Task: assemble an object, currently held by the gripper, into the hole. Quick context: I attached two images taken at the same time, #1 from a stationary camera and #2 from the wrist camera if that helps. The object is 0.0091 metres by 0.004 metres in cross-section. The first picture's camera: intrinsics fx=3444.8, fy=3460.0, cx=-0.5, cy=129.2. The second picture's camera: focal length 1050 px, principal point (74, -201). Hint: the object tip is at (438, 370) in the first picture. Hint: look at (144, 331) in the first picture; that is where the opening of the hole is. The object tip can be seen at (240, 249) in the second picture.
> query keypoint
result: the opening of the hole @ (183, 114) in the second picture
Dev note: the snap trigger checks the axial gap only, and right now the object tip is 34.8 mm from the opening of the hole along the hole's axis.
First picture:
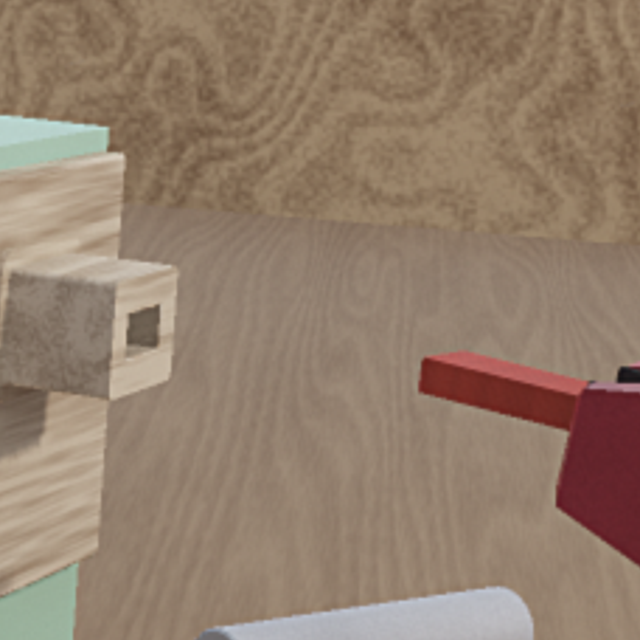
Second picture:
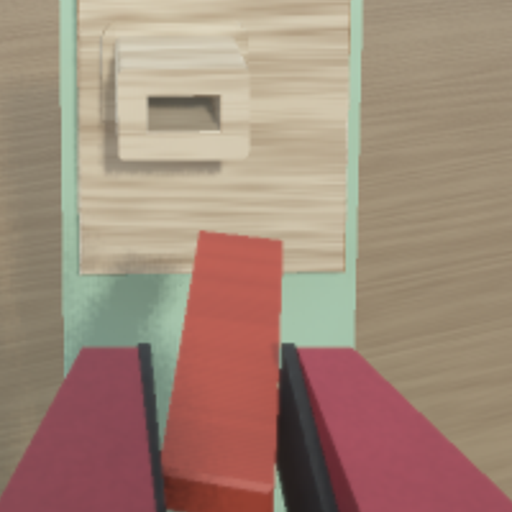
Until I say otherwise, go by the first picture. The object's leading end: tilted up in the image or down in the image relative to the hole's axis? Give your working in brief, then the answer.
Leading end at (438, 370)
10 mm back along its center line: (516, 390)
If it were straight, that would be at (524, 382)
The difference has a component of 8.8 px down in the image
At about 9.05 px/mm, that's 8.8 / 9.05 = 1.0 mm
Its rear end leans asin(1.0 / 10) = 6° that way, so its leading end points up in the image
=> Up
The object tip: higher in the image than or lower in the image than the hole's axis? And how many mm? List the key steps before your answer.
Leading end at (438, 370), hole at (144, 331)
Gap along the axis ≈ 34.8 mm
Pushed straight in, it lands at (152, 330)
Its miss has a component of 2.3 px up in the image
Scale that way ≈ 8.64 px/mm
Offset = 2.3 / 8.64 = 0.3 mm
=> 0.3 mm higher
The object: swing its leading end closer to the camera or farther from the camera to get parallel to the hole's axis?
Closer
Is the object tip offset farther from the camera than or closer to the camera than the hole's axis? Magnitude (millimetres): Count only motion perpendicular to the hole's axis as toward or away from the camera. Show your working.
The first picture: leading end at (438, 370), hole at (144, 331)
The second picture: leading end at (240, 249), hole at (183, 114)
Let g be the gap along the axis, d the offset away from the first picture's camera, and s the offset downward in the first picture
s ≈ -0.3 mm
In the first picture it looks 33.3 mm out along the axis: 0.93 g + 0.37 d = 33.3
In the second picture it looks 2.6 mm across the axis (right is positive): 0.92 d - 0.39 s = 2.6
Solving: g = 34.7 mm, d = 2.7 mm
=> 2.7 mm farther
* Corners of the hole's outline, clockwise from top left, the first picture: (128, 314), (162, 304), (159, 348), (125, 359)
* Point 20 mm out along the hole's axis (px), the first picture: (306, 354)
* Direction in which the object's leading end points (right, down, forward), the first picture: [-0.79, -0.18, 0.59]
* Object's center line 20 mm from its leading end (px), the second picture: (227, 380)
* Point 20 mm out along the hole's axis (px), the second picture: (200, 182)
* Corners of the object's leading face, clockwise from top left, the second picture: (203, 232), (279, 241), (278, 267), (203, 258)
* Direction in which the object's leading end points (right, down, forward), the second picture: [0.21, -0.18, 0.96]
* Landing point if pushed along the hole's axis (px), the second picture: (202, 115)
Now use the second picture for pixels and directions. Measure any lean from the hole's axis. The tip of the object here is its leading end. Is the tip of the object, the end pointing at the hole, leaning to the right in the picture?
Yes
